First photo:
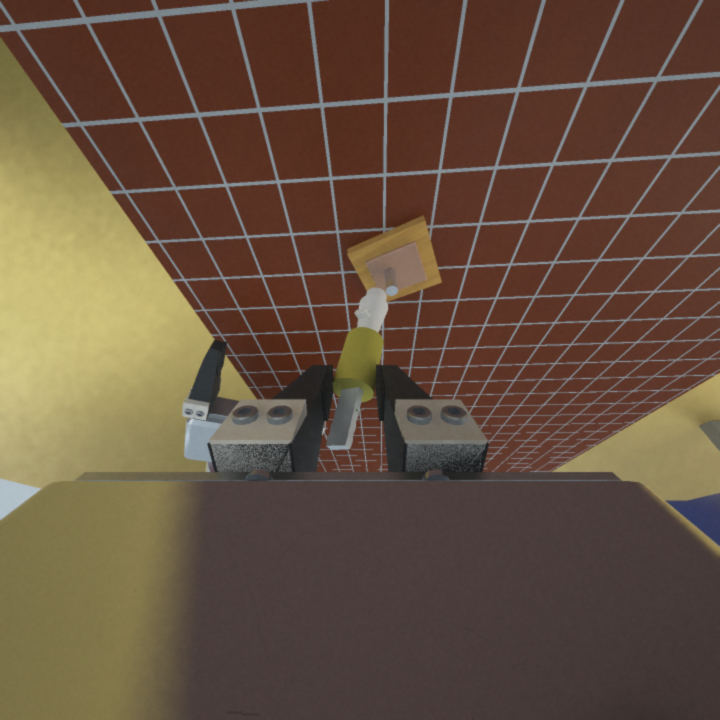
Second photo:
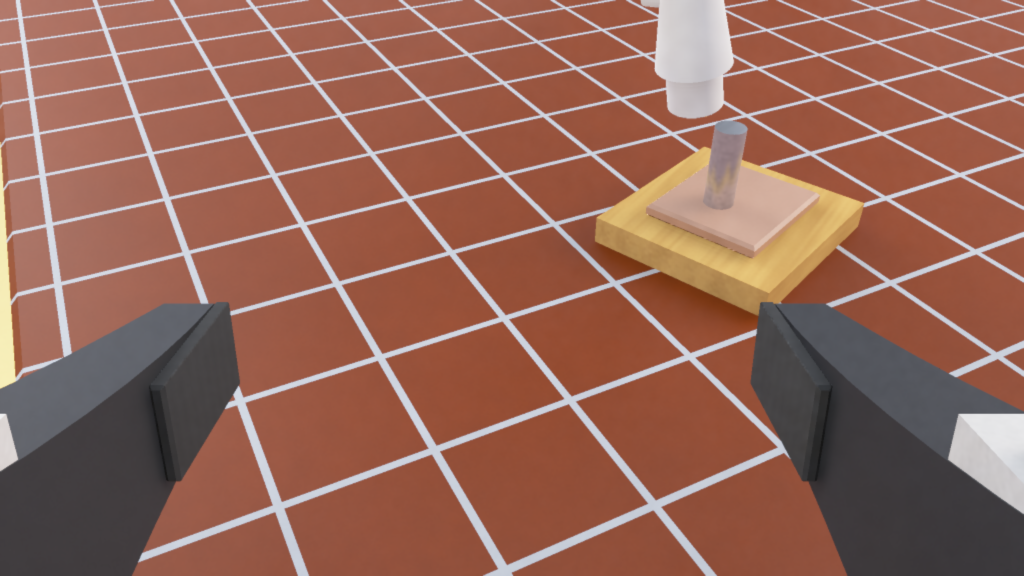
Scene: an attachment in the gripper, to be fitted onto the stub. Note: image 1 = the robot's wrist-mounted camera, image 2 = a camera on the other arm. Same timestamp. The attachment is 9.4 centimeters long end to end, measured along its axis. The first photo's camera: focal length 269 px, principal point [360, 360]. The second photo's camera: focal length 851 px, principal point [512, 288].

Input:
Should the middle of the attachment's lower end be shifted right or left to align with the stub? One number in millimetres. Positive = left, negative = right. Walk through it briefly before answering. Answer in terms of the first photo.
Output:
Leading end at [376, 295], stub at [391, 290]
Gap along the axis ≈ 6.7 mm
Pushed straight on, it lands at [376, 288]
Its miss has a component of 15.6 px left
Scale that way ≈ 1.63 px/mm
Offset = 15.6 / 1.63 = 9.6 mm
=> -9.6
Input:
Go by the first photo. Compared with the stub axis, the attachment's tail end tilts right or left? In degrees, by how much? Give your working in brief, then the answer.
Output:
Leading end at [376, 295]
50 mm back along its center line: [360, 359]
If it were straight, that would be at [379, 361]
The difference has a component of 18.9 px left
At about 2.07 px/mm, that's 18.9 / 2.07 = 9.1 mm
Its tail end leans asin(9.1 / 50) = 10° that way, so its leading end points right
=> left, 10°
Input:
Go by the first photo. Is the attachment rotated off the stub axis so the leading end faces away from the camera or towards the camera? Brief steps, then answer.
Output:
Leading end at [376, 295]
50 mm back along its center line: [360, 359]
If it were straight, that would be at [379, 361]
The difference has a component of 2.6 px towards the camera
At about 1.29 px/mm, that's 2.6 / 1.29 = 2.0 mm
Its tail end leans asin(2.0 / 50) = 2° that way, so its leading end points away from the camera
=> away
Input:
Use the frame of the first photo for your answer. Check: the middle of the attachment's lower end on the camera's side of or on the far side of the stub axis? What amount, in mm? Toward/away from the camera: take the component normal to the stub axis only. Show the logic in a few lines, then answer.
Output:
The first photo: leading end at [376, 295], stub at [391, 290]
The second photo: leading end at [695, 105], stub at [731, 127]
Let g be the gap along the axis, d the offset away from the first photo's camera, and s the offset to the right in the first photo
s ≈ -9.6 mm
In the first photo it looks 1.5 mm out along the axis: 0.61 g + 0.79 d + 0.04 s = 1.5
In the second photo it looks 3.9 mm out along the axis: 0.91 g - 0.29 d + 0.31 s = 3.9
Solving: g = 6.7 mm, d = -2.8 mm
=> camera's side, 2.8 mm
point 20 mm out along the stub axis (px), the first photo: [394, 312]
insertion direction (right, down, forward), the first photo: [0.01, -0.78, 0.62]
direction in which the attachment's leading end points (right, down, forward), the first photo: [0.19, -0.76, 0.62]
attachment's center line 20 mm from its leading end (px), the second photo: [691, 20]
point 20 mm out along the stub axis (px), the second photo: [745, 43]
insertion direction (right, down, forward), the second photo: [0.00, 0.80, 0.60]
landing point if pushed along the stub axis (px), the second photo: [691, 132]
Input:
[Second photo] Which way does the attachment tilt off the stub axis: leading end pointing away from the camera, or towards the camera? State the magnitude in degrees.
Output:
away, 6°
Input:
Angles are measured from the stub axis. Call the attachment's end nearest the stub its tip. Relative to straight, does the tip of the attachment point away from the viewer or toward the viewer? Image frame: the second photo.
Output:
away
